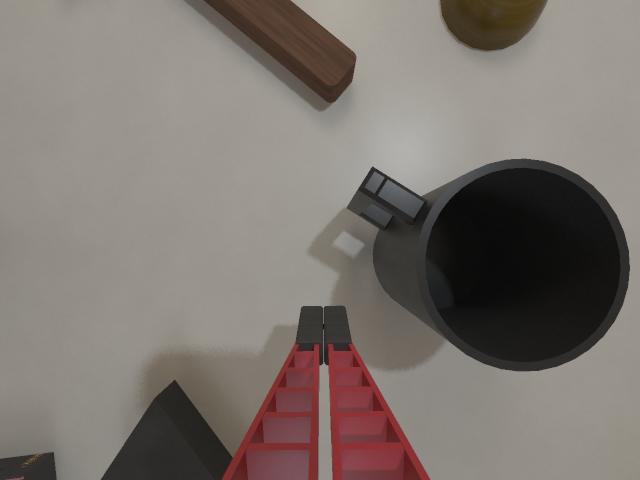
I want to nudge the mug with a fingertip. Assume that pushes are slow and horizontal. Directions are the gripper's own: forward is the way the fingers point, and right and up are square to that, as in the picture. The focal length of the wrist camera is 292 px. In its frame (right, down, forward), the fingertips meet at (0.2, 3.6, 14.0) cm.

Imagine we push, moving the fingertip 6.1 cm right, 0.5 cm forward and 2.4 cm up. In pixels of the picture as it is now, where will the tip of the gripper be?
(450, 262)

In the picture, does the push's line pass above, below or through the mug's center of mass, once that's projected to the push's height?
Through it

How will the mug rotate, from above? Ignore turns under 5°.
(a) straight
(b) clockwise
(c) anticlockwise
a
